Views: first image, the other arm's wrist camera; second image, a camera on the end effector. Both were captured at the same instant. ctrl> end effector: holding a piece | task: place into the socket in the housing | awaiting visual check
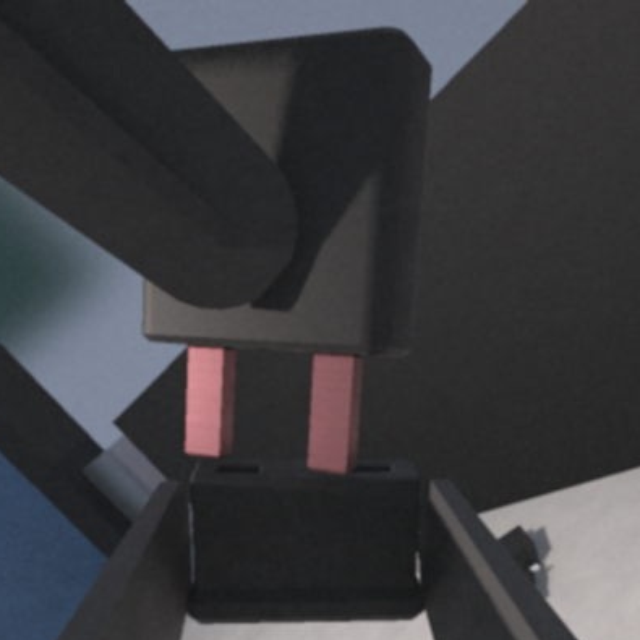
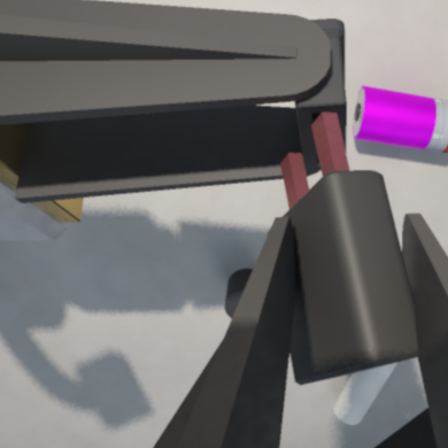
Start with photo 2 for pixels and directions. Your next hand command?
Tilt the piece's rear end 6.9 degrees left and 3.4 degrees towards the camera, pivoting on its tip. Roll it 26.3 degrees counterclockwise, as seen from its rear end. Move the piece 4.6 mm right and 6.0 mm away from the camera. Then slide it straight in.
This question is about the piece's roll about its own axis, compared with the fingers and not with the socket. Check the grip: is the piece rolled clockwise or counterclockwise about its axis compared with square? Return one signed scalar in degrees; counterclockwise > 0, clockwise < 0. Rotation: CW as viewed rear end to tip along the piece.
-26.7
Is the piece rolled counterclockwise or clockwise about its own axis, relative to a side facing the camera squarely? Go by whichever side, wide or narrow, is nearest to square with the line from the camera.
clockwise
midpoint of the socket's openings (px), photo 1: (305, 468)
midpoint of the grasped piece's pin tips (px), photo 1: (268, 463)
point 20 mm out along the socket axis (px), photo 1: (305, 346)
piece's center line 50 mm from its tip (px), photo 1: (284, 129)
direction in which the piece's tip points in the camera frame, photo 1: [-0.06, 0.99, 0.16]
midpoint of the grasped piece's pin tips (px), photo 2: (306, 138)
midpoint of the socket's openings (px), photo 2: (323, 141)
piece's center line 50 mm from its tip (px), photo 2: (346, 330)
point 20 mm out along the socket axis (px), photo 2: (329, 210)
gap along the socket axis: 2.1 mm
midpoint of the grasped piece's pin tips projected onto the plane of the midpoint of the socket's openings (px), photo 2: (305, 131)
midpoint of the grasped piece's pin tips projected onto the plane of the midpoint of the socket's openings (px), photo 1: (268, 475)
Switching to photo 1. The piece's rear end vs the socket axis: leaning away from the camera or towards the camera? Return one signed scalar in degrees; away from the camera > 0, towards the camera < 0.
6.9
